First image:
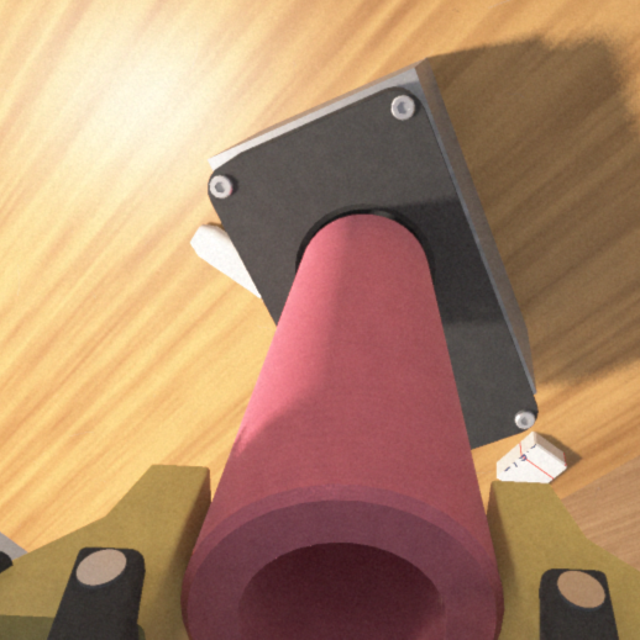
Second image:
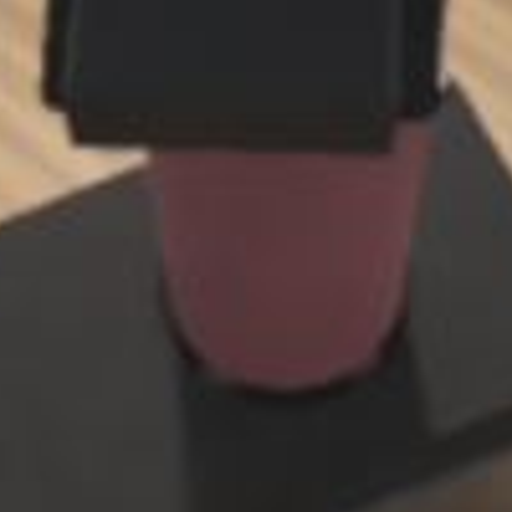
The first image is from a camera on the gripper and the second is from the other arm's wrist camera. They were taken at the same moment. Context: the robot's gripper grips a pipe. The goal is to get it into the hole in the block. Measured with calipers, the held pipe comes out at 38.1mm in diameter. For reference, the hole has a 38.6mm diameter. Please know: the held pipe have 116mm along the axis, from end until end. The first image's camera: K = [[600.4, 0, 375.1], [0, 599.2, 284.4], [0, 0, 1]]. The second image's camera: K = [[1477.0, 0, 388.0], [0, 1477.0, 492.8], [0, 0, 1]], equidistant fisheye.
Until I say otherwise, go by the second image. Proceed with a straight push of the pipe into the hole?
Yes. It's lined up and straight, so guide it straight in.
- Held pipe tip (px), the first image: (364, 276)
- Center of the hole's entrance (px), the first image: (365, 272)
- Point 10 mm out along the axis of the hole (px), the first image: (364, 284)
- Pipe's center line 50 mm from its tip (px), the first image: (359, 355)
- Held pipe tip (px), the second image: (285, 280)
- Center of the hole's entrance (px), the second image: (285, 290)
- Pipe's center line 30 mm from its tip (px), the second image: (285, 191)
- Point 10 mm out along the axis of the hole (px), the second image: (285, 263)
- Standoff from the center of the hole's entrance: 3.6 mm
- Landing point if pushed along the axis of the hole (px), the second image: (285, 290)
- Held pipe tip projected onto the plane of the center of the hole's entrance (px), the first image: (365, 272)
